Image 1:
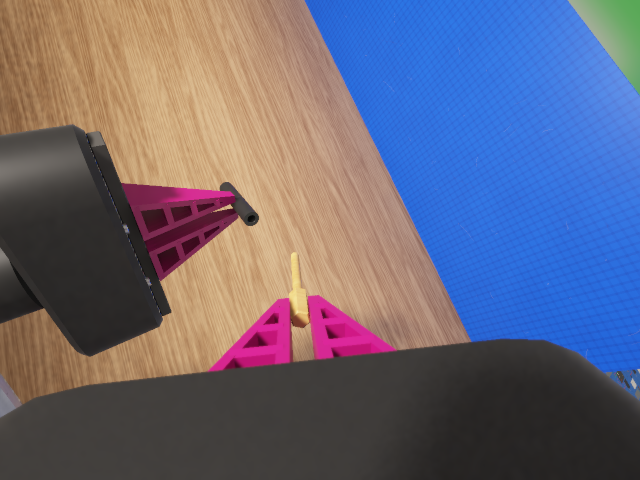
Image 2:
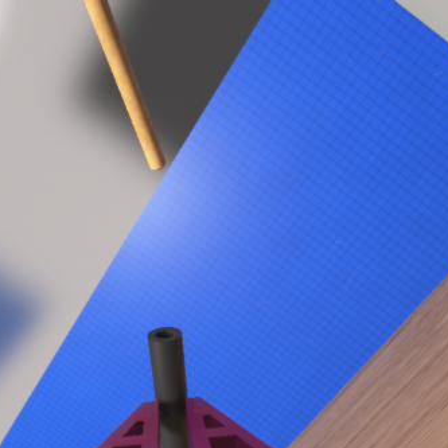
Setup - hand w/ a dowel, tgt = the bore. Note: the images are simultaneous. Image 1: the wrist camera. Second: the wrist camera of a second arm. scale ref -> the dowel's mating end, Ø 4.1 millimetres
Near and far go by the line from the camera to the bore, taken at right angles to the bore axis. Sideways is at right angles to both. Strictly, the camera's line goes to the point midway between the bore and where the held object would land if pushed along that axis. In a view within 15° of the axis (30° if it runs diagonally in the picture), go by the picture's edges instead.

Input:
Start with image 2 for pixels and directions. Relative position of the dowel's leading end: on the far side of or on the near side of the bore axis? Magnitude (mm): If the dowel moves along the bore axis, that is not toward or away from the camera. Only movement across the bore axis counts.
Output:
7.2 mm to the far side
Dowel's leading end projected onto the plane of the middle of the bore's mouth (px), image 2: (174, 322)
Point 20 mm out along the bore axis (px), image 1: (264, 235)
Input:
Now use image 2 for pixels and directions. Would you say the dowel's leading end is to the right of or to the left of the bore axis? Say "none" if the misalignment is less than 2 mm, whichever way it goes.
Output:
Right
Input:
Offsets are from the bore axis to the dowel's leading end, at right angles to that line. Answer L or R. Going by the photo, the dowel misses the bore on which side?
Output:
R
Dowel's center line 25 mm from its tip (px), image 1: (296, 277)
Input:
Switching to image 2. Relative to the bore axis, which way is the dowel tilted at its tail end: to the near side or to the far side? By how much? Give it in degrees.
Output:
24° to the near side
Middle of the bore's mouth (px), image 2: (164, 334)
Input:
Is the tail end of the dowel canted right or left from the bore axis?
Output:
Left
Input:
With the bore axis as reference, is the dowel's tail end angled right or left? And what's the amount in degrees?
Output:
15° left
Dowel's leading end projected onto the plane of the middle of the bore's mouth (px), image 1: (263, 219)
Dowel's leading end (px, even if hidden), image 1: (294, 255)
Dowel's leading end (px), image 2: (159, 167)
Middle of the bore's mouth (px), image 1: (251, 219)
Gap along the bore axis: 41.2 mm
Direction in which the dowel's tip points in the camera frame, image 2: [0.26, 0.62, 0.74]
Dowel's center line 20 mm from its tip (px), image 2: (127, 82)
